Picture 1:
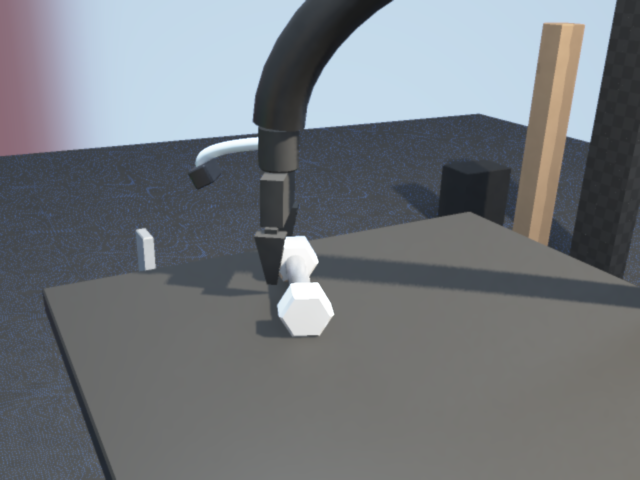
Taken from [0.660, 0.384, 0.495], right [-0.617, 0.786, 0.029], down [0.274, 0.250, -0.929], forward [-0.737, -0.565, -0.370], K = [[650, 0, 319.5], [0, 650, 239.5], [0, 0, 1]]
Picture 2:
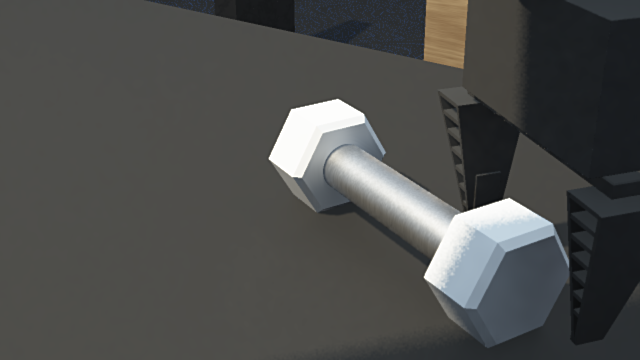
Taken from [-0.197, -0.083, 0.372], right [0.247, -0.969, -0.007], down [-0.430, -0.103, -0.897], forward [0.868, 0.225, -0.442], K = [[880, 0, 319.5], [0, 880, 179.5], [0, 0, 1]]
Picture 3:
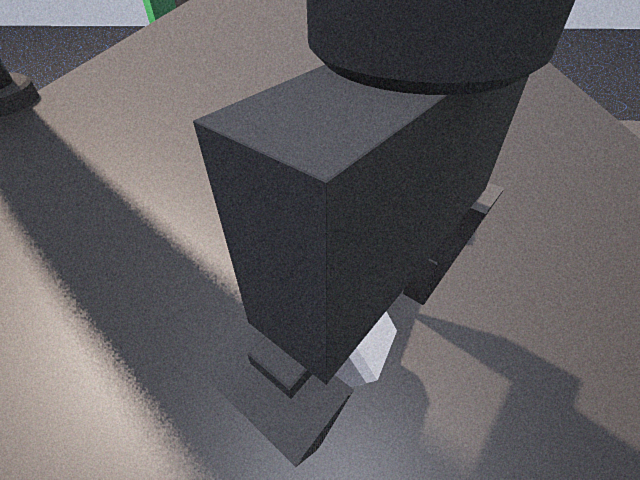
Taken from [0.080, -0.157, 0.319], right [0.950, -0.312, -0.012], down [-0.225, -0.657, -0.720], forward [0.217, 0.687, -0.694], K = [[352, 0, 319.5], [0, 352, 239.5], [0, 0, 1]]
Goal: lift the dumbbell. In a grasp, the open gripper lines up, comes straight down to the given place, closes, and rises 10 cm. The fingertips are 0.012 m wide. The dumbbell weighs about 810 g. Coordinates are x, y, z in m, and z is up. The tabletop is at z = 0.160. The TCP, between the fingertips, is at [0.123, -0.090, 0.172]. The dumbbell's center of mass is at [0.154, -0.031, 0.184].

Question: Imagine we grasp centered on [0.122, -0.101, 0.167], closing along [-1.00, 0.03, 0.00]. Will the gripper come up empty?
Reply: Yes
